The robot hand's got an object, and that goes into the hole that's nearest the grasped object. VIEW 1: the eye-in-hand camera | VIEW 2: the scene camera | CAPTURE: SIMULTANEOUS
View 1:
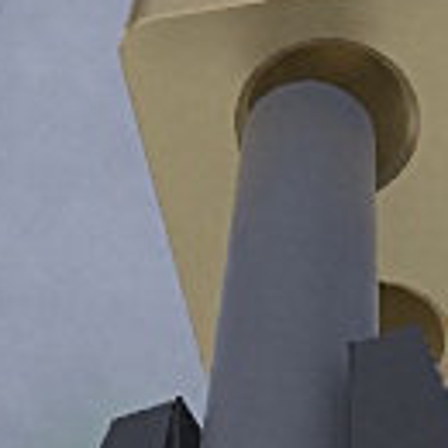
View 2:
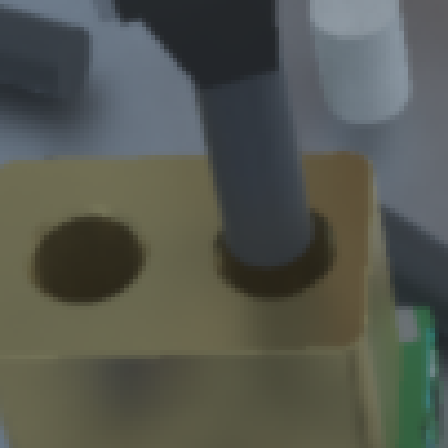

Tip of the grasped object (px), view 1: (308, 141)
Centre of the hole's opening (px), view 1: (327, 124)
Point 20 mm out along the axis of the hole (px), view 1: (327, 200)
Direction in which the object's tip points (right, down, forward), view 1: [0.03, -0.56, 0.83]
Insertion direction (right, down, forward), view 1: [0.01, -0.56, 0.83]
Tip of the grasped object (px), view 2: (268, 232)
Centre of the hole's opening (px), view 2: (274, 250)
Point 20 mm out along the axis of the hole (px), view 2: (261, 182)
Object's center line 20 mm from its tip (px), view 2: (255, 163)
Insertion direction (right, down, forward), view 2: [0.03, 0.47, 0.88]
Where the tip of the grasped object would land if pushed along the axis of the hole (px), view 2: (270, 239)
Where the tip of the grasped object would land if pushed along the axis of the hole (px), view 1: (308, 134)

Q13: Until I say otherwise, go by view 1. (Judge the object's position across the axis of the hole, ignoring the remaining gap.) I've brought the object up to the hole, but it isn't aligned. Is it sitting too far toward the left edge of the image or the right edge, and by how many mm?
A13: The left edge, 2.5 mm

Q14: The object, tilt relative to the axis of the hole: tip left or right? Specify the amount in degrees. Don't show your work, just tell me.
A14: 0.9° right

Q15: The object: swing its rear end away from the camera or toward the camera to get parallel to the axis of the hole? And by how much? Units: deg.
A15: 0.0°

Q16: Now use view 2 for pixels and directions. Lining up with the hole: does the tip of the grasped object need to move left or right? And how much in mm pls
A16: 0.4 mm right
